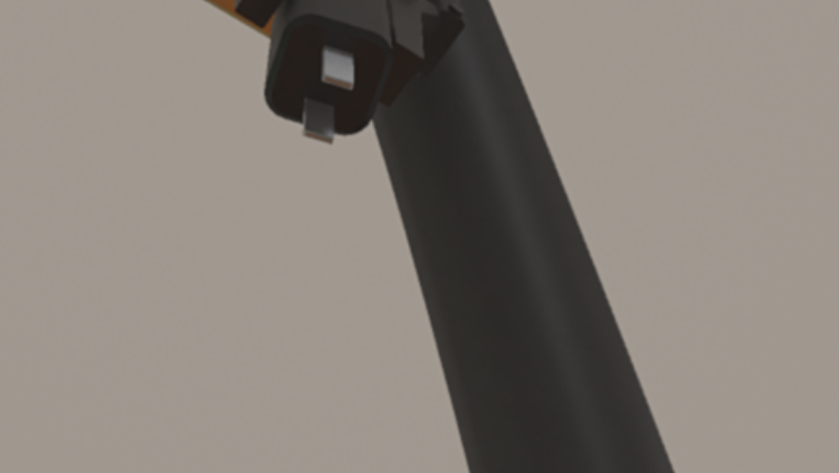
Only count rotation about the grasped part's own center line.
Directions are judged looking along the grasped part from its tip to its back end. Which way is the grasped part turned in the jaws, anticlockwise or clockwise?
Anticlockwise

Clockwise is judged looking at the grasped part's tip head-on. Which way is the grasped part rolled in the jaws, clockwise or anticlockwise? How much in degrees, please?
Anticlockwise, 15 deg

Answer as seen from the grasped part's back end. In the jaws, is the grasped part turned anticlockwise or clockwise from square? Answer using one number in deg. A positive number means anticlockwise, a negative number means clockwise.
-15
